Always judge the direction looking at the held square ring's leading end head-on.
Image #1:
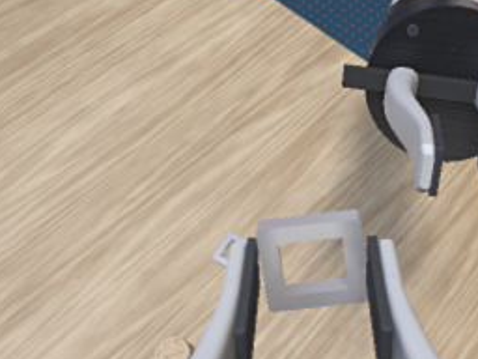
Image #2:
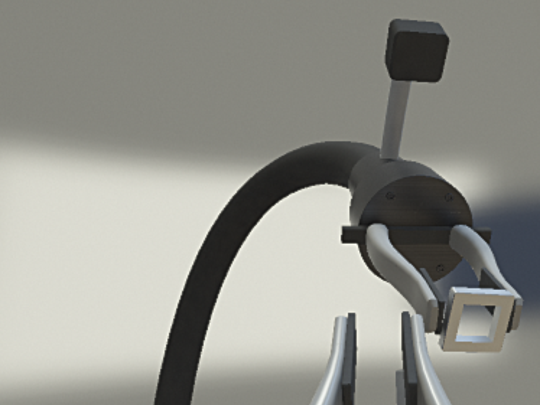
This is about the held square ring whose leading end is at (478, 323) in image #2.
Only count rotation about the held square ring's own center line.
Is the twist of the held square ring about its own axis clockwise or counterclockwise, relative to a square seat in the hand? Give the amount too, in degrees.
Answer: clockwise, 5 degrees
